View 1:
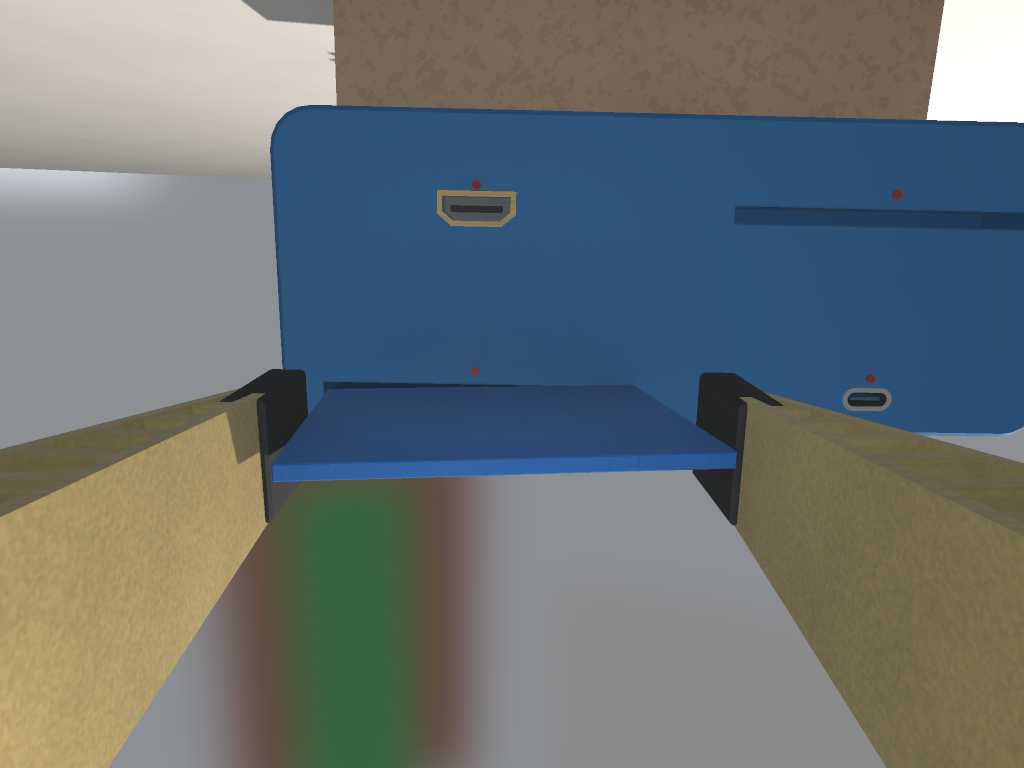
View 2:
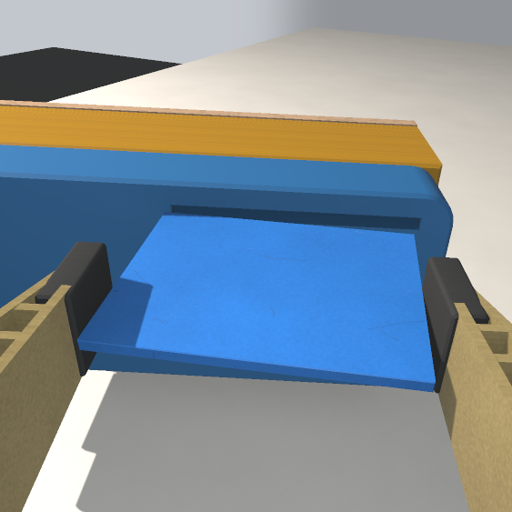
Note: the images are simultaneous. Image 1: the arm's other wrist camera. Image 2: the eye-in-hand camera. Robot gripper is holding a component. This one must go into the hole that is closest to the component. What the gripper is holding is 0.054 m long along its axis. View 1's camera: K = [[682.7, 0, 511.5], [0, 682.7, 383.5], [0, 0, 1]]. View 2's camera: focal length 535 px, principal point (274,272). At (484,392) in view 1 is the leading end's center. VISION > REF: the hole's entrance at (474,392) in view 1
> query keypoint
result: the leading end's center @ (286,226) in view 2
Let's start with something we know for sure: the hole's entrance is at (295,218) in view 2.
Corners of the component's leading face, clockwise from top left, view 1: (330,388), (631,384), (631,395), (330,400)
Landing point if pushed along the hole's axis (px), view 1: (485,388)
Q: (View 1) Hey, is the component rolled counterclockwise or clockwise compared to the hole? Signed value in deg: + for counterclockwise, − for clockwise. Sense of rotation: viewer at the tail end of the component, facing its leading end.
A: 1
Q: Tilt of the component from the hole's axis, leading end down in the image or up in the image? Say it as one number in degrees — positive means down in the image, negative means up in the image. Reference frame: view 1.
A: 3
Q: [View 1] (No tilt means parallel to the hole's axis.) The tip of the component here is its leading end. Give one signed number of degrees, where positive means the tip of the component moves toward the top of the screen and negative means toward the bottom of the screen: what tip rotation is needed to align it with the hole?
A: 3
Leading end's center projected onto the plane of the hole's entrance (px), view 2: (286,220)
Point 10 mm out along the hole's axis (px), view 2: (295,234)
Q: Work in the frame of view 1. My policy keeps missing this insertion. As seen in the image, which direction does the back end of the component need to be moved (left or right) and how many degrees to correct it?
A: Left, 6 degrees
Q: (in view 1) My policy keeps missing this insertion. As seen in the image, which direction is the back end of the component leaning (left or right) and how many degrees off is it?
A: Right, 6 degrees
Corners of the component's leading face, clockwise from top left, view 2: (166,211), (412,233), (411,242), (167,220)
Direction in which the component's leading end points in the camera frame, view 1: [-0.11, -0.18, 0.98]
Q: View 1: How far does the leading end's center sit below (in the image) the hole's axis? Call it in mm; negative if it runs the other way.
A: -0.9
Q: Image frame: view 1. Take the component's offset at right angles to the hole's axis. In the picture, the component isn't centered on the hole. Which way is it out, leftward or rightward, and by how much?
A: Rightward, 2.4 mm
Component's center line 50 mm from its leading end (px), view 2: (253,350)
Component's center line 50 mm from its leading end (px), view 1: (509,457)
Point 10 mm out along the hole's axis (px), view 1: (472,403)
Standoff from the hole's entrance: 3.7 mm
